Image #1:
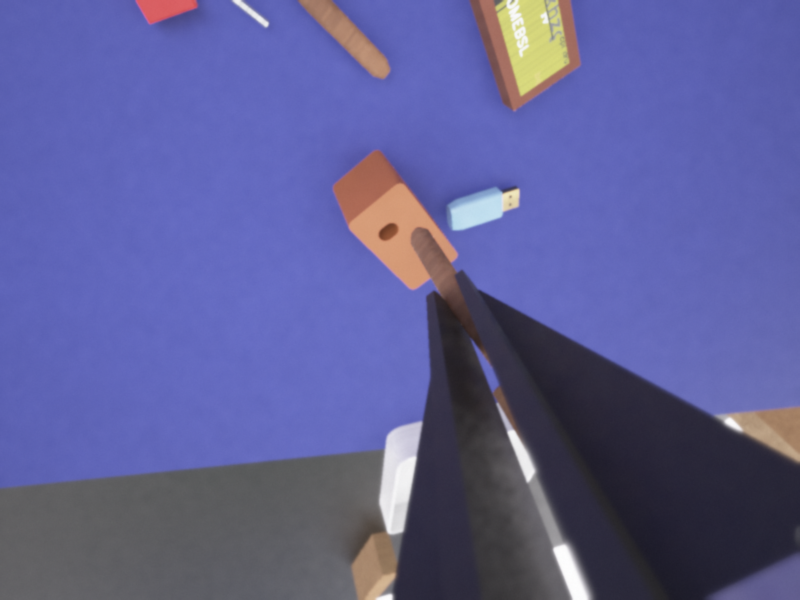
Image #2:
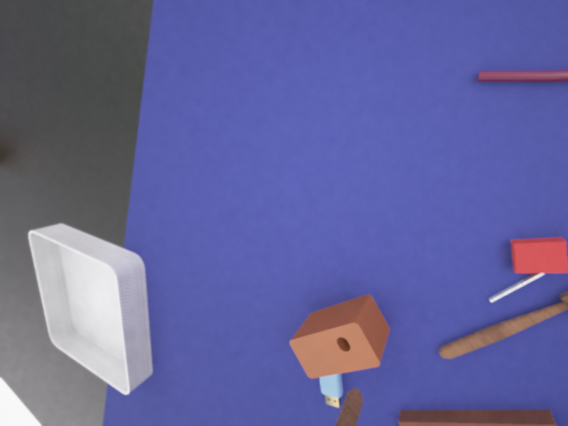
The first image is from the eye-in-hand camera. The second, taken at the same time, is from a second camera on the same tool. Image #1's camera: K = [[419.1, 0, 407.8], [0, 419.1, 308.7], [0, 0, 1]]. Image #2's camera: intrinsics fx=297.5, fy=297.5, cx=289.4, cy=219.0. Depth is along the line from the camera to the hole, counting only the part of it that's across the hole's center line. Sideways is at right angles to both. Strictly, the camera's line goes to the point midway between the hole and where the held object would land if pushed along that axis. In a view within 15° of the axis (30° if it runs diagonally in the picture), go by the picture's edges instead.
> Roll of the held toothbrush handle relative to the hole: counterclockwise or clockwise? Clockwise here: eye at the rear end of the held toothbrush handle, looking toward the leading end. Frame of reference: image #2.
counterclockwise
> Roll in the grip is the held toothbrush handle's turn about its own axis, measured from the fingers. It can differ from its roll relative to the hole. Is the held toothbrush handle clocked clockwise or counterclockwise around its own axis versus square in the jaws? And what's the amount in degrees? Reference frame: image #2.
counterclockwise, 16°
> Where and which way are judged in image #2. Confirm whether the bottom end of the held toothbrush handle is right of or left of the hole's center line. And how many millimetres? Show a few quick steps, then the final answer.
Leading end at (357, 392), hole at (343, 344)
Gap along the axis ≈ 28.7 mm
Pushed straight in, it lands at (369, 357)
Its miss has a component of 28.9 px right
Scale that way ≈ 1.69 px/mm
Offset = 28.9 / 1.69 = 17.1 mm
Answer: right, 17.1 mm
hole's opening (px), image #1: (388, 232)
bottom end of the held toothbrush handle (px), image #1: (416, 232)
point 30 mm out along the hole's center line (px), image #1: (409, 269)
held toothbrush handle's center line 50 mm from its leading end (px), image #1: (469, 316)
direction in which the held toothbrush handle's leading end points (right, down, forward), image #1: [-0.32, -0.65, 0.69]
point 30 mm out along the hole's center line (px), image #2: (327, 377)
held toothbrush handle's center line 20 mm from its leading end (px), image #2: (346, 423)
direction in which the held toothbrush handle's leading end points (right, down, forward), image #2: [0.45, -0.25, 0.85]
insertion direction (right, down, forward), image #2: [0.45, -0.25, 0.85]
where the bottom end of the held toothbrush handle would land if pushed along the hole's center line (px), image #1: (395, 198)
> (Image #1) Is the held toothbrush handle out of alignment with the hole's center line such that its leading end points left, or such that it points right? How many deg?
0°
